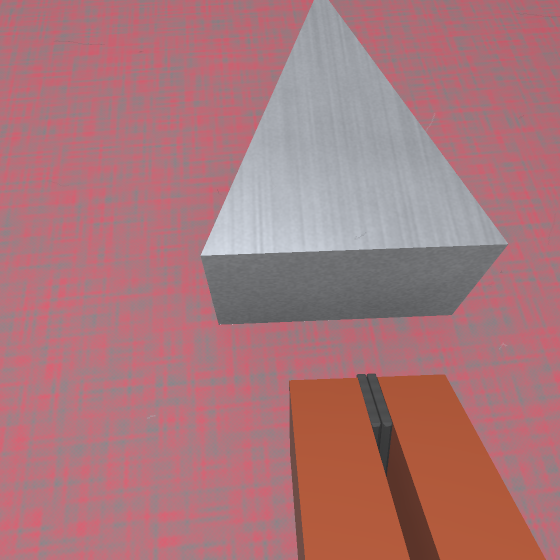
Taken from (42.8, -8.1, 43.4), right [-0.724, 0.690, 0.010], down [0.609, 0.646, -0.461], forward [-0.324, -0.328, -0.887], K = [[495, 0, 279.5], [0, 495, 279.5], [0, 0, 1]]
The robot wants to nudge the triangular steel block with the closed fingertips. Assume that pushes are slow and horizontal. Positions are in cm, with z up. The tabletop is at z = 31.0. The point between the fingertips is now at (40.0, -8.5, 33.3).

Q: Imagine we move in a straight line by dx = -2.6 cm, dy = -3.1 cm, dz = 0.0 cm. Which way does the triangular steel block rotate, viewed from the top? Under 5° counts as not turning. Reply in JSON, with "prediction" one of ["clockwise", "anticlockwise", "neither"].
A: {"prediction": "neither"}
